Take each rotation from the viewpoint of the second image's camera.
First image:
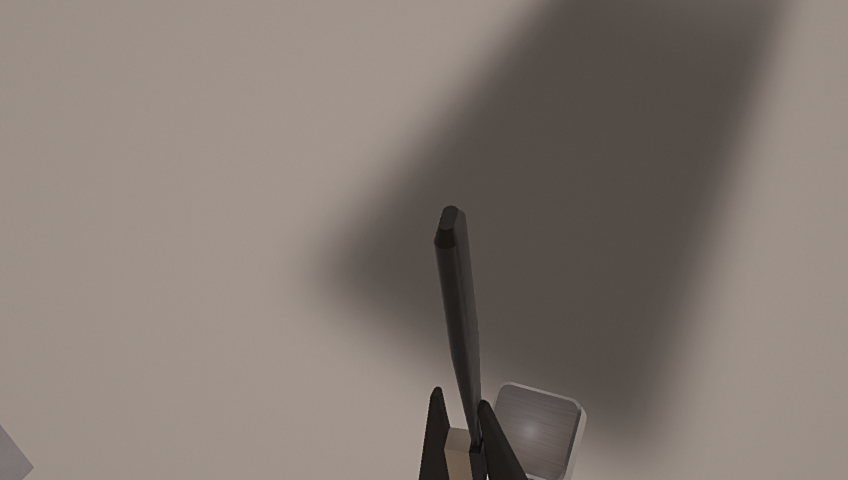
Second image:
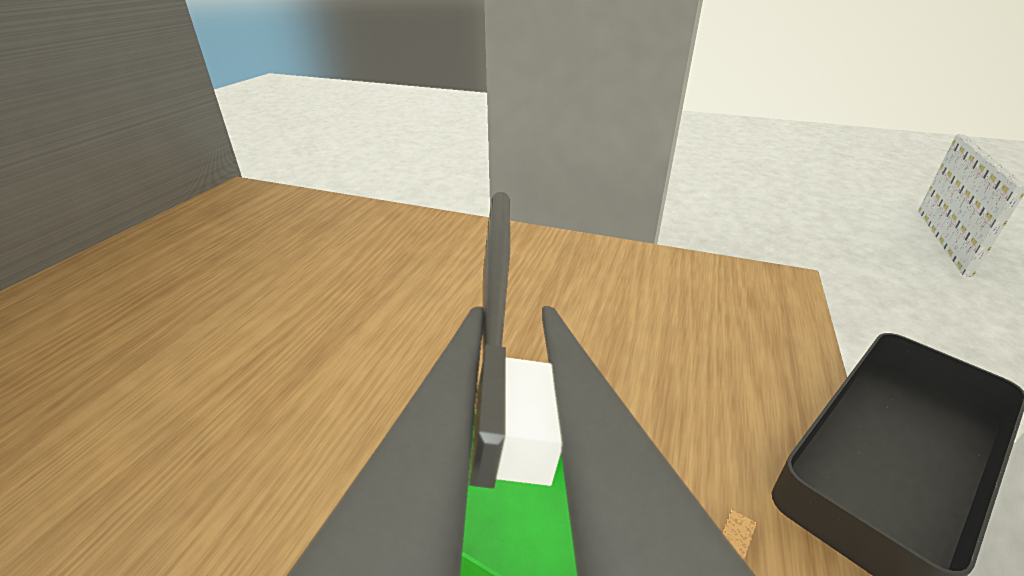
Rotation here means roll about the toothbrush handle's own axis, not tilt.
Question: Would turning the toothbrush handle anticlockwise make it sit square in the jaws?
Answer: Yes
